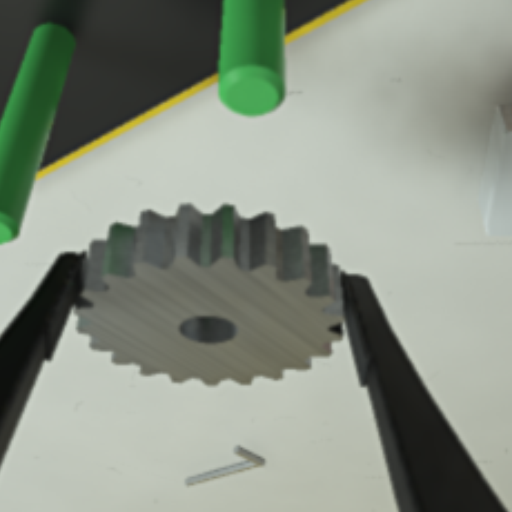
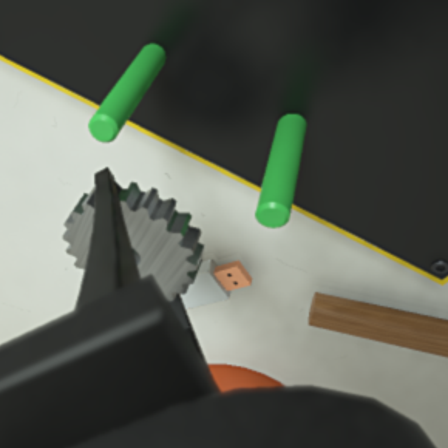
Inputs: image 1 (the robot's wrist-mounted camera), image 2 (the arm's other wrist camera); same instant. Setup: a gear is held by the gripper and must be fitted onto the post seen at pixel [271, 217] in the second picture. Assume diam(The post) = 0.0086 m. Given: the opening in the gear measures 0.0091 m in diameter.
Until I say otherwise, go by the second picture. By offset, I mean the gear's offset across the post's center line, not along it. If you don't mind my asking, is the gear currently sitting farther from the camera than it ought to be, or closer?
farther

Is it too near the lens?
No

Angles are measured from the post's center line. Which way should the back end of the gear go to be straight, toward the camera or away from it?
Toward the camera, by 2.5°.

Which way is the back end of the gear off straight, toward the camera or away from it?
Away from the camera, by 2.5°.

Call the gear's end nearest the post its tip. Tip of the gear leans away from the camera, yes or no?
No

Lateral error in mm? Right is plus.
-33.0 mm
